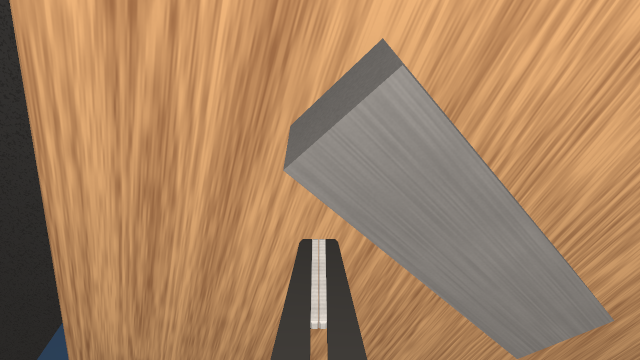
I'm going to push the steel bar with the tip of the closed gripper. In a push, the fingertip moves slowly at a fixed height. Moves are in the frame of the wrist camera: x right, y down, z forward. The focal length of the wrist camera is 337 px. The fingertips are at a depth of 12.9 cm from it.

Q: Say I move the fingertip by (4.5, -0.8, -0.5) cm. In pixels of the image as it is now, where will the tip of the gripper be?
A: (440, 223)

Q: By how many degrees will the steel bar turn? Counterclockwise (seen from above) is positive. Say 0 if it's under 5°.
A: -10
